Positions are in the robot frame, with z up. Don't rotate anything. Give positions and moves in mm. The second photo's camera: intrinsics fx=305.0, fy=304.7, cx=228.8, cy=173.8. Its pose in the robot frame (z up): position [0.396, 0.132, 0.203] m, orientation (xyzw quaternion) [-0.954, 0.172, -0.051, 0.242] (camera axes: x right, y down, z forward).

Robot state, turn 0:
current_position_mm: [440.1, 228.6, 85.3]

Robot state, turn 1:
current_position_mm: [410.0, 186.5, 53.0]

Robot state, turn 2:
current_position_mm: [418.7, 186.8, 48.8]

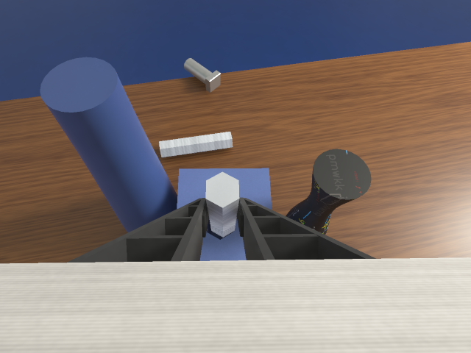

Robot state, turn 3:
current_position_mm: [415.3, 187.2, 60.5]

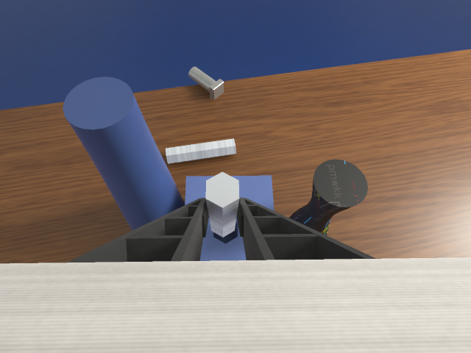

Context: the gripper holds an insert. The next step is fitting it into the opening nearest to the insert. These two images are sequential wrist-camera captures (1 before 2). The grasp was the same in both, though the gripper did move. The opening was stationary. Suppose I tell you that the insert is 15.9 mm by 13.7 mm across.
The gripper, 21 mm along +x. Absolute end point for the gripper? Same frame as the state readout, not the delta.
[436.3, 187.2, 60.5]
